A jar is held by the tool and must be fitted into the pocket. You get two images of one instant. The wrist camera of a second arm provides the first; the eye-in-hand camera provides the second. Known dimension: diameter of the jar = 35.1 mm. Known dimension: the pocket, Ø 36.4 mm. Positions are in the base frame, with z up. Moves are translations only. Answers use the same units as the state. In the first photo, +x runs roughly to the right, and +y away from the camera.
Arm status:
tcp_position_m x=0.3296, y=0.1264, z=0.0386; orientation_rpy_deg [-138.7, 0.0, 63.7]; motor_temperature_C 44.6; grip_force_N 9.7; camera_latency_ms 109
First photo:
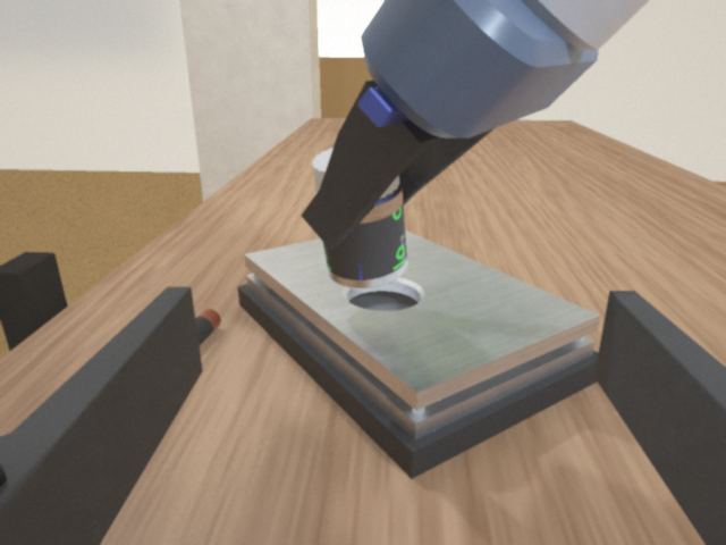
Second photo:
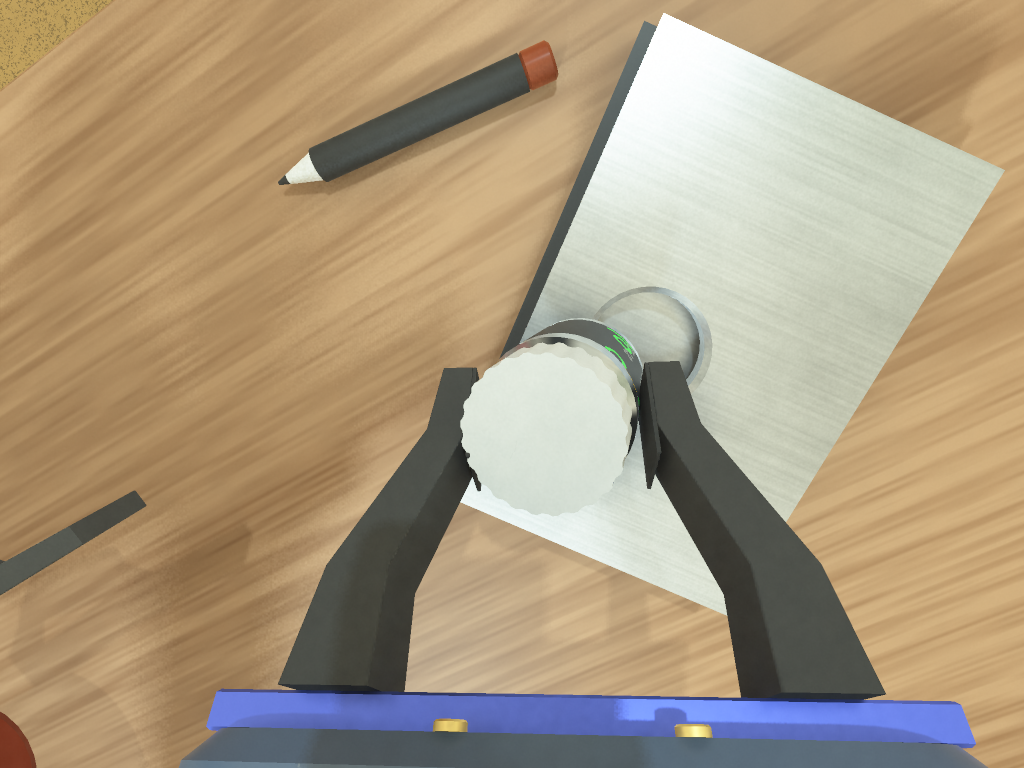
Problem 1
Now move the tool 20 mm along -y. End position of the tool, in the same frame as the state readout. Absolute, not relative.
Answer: x=0.3296, y=0.1064, z=0.0386
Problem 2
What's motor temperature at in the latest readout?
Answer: 44.6 C
